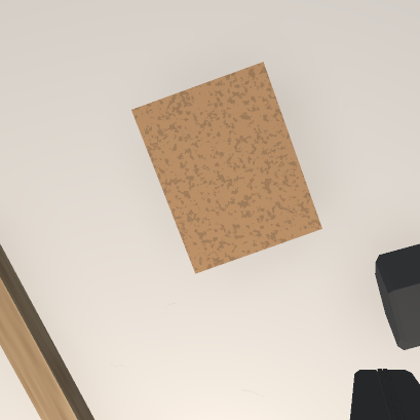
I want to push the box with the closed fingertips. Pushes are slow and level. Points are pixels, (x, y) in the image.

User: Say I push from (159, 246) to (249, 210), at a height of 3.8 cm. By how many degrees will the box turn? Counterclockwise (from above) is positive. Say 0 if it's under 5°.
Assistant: 34
